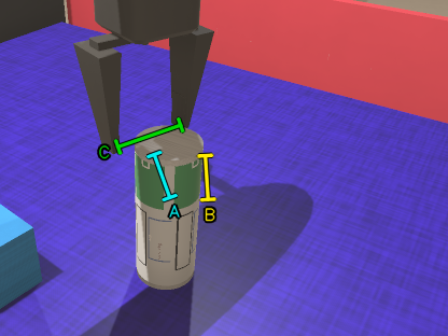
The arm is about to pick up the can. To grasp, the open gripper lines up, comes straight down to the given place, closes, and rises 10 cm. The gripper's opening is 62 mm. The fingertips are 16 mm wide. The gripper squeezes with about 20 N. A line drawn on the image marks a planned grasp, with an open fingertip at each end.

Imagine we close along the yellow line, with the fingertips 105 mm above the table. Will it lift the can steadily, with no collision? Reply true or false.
false
